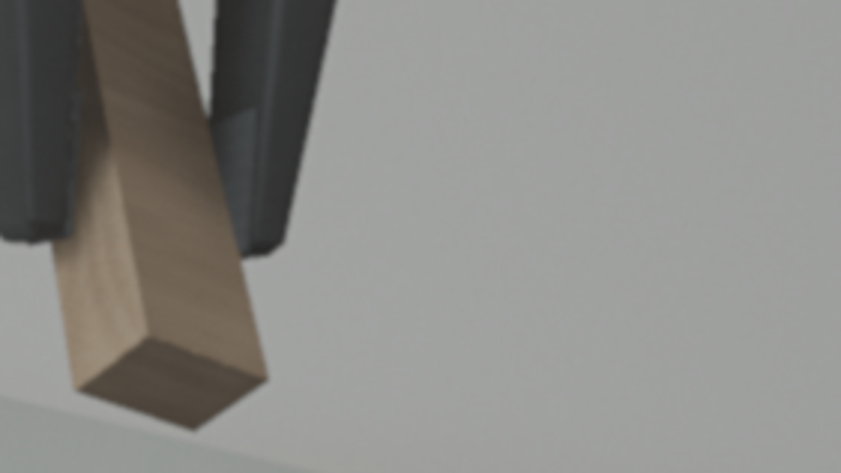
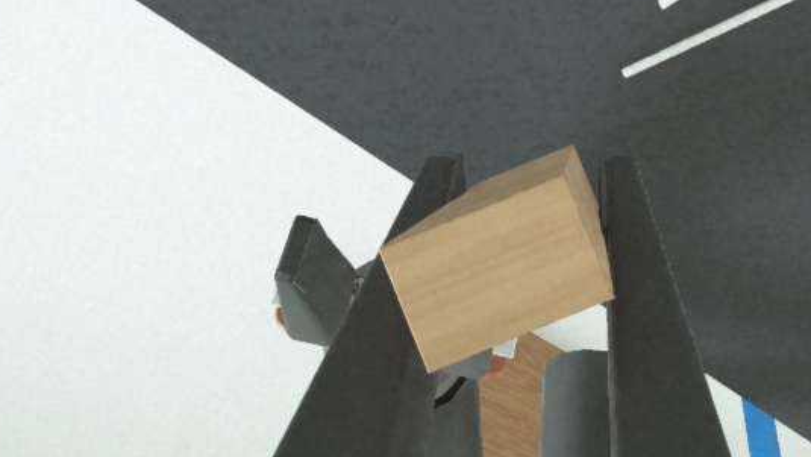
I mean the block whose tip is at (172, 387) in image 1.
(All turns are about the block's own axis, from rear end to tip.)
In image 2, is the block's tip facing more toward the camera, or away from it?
away

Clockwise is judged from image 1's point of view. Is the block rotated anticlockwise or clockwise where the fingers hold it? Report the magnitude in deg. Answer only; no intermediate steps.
22° clockwise
